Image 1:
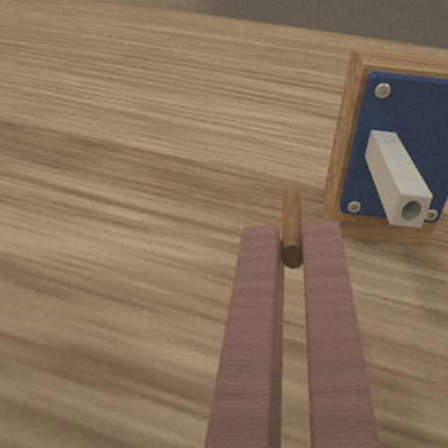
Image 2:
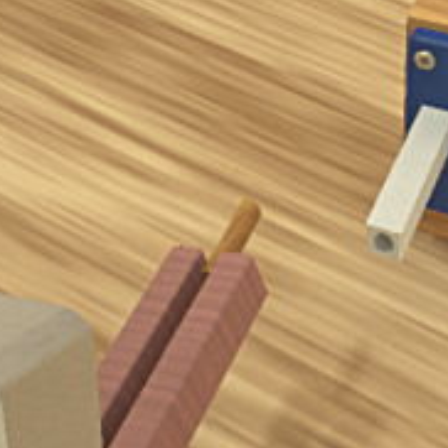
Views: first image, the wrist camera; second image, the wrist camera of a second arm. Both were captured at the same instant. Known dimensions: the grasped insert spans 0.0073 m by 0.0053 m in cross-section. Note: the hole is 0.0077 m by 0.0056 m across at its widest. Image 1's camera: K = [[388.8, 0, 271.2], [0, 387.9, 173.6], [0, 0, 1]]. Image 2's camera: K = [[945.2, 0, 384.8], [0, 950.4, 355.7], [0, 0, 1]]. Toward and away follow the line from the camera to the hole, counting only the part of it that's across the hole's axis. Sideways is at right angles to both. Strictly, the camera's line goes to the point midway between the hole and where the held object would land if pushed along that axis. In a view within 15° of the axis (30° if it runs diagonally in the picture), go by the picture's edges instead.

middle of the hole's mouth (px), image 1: [411, 211]
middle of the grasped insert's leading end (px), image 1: [291, 197]
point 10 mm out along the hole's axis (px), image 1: [421, 232]
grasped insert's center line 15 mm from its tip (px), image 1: [292, 230]
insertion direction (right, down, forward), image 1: [0.04, -0.49, 0.87]
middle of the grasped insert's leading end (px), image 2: [251, 209]
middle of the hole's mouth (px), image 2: [383, 243]
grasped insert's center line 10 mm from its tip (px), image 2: [236, 237]
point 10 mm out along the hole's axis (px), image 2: [370, 272]
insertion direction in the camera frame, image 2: [0.33, -0.78, 0.53]
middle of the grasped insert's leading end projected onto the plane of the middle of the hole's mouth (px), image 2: [254, 204]
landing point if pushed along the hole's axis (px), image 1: [291, 194]

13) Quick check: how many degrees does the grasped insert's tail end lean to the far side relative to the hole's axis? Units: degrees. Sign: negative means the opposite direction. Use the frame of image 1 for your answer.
1

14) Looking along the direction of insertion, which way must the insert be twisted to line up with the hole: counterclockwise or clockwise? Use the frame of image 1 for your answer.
clockwise

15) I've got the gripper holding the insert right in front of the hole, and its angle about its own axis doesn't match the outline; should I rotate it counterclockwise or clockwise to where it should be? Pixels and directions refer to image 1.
Rotate it 12° clockwise.

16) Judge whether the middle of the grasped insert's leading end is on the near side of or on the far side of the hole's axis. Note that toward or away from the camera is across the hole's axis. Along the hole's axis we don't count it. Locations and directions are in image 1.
near side

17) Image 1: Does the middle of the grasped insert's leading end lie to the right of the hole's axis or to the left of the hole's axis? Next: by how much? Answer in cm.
3.24 cm left
